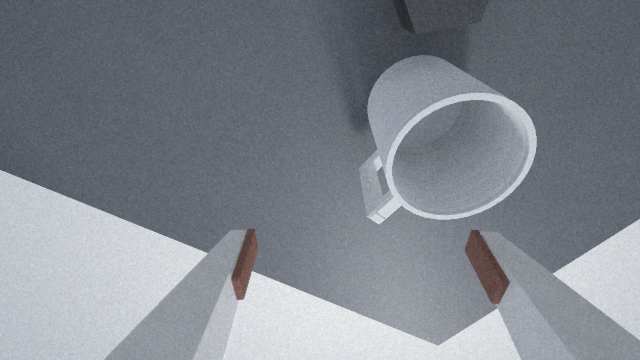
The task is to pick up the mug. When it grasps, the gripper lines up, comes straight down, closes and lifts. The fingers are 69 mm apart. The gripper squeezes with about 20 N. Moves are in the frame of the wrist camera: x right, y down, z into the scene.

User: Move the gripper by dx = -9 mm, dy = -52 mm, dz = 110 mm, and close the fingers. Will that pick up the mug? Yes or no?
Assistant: No

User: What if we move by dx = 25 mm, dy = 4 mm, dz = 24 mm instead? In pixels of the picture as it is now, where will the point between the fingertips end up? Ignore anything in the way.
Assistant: [412, 237]

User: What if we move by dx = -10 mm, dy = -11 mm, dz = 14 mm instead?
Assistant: [328, 201]
